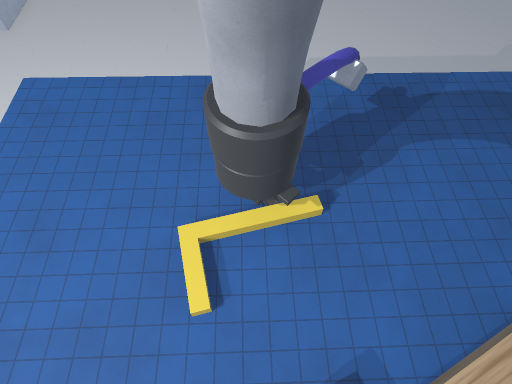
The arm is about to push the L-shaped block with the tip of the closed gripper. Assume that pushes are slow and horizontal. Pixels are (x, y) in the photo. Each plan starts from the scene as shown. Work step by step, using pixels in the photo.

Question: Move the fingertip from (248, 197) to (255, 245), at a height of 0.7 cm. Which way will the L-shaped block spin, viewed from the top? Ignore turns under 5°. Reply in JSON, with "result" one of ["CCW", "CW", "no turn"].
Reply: Center of mass: (235, 236)
Looking along the push, its line passes 1.7 cm left of the center of mass.
Pushing on the left turns it clockwise.
Answer: {"result": "CW"}

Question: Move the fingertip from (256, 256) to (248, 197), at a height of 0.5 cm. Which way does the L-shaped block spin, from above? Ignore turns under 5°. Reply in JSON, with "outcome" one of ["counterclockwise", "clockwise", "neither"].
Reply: Center of mass: (235, 236)
Looking along the push, its line passes 1.7 cm right of the center of mass.
Pushing on the right turns it counterclockwise.
Answer: {"outcome": "counterclockwise"}

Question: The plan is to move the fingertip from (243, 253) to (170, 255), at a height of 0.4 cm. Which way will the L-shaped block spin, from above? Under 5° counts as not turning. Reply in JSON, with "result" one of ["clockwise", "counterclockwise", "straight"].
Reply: Center of mass: (235, 236)
Looking along the push, its line passes 1.6 cm left of the center of mass.
Pushing on the left turns it clockwise.
Answer: {"result": "clockwise"}

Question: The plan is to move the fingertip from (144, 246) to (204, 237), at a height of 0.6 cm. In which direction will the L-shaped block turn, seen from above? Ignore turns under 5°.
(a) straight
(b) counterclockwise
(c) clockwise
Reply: Center of mass: (235, 236)
Looking along the push, its line passes 0.3 cm left of the center of mass.
That leaves almost no lever to turn it.
Answer: a
